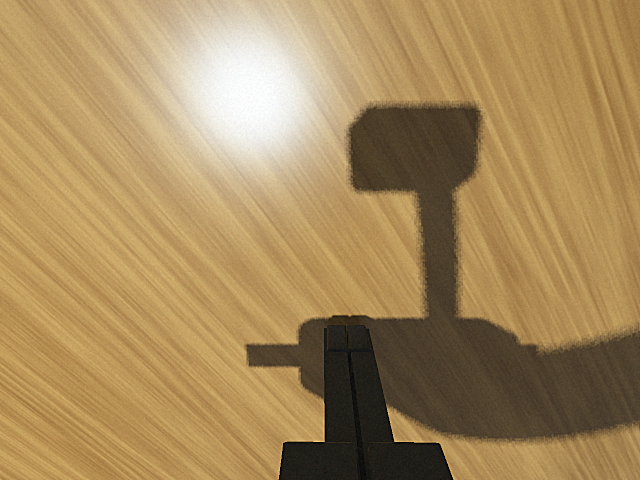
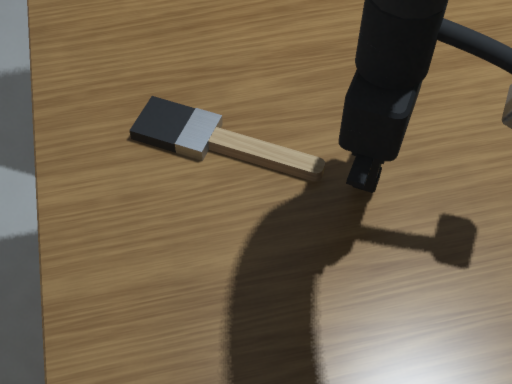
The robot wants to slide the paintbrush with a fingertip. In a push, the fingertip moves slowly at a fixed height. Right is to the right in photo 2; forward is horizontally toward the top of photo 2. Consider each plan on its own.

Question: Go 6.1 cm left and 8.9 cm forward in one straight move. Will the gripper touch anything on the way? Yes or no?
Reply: No

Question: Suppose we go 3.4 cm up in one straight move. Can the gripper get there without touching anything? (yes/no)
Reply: yes

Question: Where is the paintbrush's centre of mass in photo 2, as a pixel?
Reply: (211, 137)
